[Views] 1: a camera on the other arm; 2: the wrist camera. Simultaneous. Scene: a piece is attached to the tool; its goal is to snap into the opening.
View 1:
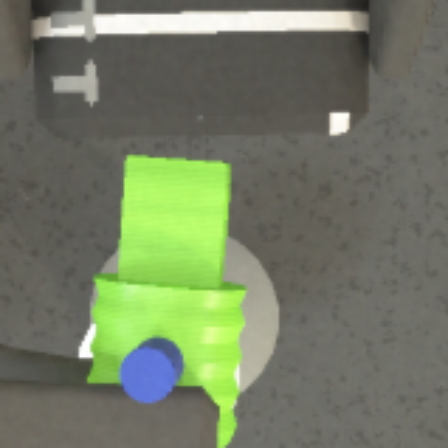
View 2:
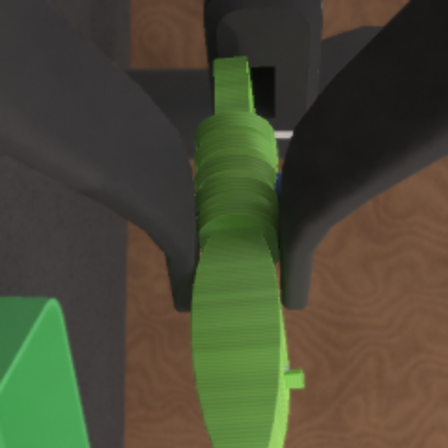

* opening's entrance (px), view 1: (231, 134)
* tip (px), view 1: (179, 159)
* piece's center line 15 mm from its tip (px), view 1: (170, 287)
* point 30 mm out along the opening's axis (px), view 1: (234, 395)
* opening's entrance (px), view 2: (255, 93)
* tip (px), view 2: (234, 83)
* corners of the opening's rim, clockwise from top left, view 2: (233, 67), (275, 66), (275, 118), (237, 118)
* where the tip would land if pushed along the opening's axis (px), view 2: (234, 69)
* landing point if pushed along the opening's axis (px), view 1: (179, 135)
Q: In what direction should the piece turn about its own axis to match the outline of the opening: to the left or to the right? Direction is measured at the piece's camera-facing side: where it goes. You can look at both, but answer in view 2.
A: right
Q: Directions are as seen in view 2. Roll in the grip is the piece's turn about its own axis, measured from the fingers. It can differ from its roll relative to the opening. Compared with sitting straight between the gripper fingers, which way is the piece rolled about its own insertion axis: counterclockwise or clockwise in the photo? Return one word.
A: counterclockwise
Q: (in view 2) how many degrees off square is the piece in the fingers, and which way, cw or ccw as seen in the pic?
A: 5.8° ccw
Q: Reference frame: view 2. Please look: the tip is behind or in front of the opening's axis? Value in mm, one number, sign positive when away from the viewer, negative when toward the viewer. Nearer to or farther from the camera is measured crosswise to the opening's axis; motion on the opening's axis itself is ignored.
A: -5.9
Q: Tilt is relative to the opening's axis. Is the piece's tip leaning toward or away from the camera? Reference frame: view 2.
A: It's leaning away from the camera.
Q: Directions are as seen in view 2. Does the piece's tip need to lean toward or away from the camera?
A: It needs to lean toward the camera.
